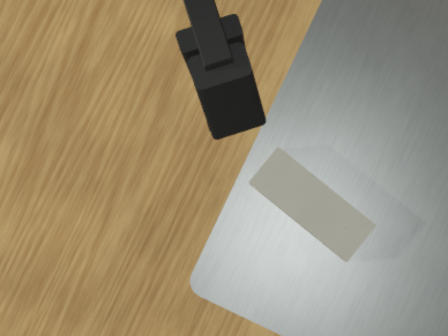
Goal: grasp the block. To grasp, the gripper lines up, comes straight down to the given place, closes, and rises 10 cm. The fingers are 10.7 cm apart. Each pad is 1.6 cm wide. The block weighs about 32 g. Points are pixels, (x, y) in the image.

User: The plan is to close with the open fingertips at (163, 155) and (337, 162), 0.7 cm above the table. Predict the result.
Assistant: A finger catches its edge, and pushes it aside.
